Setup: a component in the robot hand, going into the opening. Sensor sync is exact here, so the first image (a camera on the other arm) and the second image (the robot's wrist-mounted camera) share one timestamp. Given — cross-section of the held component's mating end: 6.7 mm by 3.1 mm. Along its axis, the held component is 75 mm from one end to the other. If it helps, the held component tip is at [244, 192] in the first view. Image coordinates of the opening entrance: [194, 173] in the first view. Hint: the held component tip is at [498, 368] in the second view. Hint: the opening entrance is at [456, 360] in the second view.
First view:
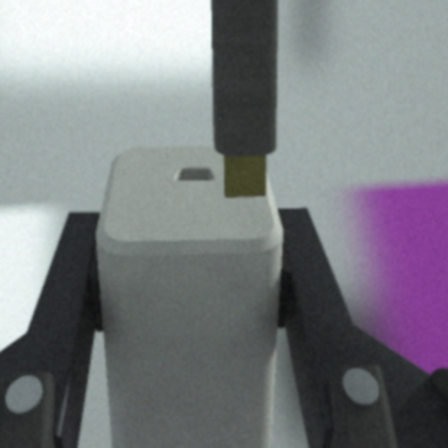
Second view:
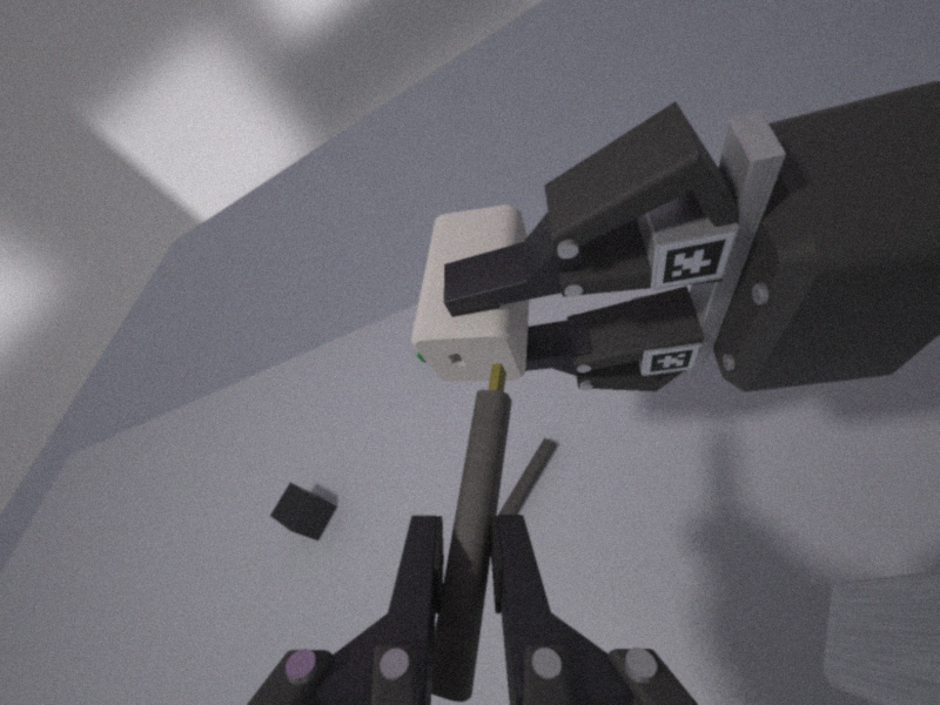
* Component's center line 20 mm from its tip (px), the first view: [243, 74]
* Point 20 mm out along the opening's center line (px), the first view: [194, 78]
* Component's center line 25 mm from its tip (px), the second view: [485, 455]
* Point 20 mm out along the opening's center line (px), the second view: [447, 420]
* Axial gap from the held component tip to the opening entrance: 7.3 mm
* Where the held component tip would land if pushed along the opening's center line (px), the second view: [500, 345]
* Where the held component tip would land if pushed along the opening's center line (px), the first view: [243, 229]
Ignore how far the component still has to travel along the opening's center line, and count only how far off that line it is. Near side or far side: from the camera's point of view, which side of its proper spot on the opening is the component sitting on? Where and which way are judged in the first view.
Near side
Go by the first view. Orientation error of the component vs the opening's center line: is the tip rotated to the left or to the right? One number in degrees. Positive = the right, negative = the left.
+1
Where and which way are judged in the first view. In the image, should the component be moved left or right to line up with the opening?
Left
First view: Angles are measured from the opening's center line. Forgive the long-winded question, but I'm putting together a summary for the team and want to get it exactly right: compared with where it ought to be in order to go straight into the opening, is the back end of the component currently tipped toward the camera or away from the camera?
Away
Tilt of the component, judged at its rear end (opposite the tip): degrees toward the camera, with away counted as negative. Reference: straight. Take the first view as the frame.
-4°
